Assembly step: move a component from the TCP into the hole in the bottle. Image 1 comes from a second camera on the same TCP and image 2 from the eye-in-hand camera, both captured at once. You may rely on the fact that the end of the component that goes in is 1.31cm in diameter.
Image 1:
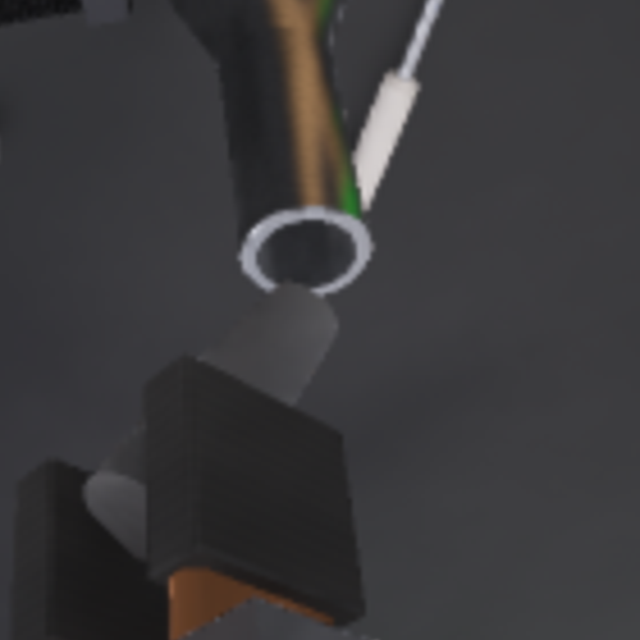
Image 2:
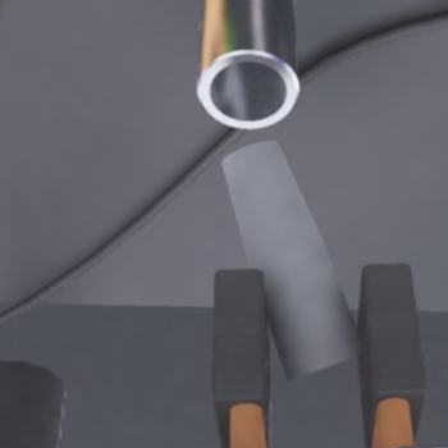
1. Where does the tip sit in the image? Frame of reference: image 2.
(250, 153)

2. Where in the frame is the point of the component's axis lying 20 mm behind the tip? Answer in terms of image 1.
(221, 415)

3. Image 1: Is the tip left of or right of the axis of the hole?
left

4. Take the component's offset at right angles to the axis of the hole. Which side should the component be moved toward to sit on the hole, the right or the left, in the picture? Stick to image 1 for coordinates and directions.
right

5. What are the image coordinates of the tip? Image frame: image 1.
(301, 314)

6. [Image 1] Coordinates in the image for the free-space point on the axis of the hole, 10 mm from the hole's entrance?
(315, 312)

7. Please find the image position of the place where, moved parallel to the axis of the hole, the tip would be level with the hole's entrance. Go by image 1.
(291, 247)

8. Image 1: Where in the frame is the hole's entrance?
(306, 255)

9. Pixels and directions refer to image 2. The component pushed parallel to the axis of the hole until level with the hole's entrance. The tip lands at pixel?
(249, 104)

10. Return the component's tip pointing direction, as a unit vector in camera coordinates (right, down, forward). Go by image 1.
[0.54, -0.65, 0.53]

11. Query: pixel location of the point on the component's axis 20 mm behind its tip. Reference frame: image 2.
(290, 264)

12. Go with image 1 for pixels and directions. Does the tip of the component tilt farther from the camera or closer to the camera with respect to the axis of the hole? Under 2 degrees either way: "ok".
farther

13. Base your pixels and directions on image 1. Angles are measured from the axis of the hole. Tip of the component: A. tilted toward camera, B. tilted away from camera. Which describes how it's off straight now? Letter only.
B

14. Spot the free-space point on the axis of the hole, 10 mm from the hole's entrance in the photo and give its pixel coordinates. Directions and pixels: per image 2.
(248, 133)

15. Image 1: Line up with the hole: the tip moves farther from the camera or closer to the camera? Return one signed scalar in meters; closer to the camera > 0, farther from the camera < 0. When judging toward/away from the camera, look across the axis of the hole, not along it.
-0.0020

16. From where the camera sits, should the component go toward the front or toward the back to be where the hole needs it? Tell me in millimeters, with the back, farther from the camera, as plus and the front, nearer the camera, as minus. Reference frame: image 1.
+2.0 mm

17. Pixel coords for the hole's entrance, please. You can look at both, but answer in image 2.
(248, 92)

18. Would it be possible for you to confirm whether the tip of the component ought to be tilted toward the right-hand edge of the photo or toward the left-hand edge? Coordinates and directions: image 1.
It ought to be tilted toward the left-hand edge.

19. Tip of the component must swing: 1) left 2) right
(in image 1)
1

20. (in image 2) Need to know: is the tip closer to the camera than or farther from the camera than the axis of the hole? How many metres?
0.0027 m farther

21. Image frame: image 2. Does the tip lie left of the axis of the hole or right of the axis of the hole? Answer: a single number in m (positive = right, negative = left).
+0.0002
